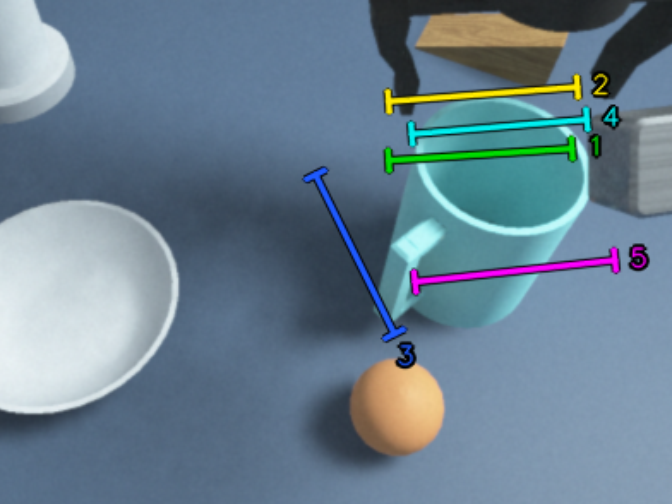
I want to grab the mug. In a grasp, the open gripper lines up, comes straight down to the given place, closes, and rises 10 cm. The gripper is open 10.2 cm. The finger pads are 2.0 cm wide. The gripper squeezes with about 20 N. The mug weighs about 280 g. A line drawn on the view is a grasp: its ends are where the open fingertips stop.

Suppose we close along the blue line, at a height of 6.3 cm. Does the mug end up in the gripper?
No
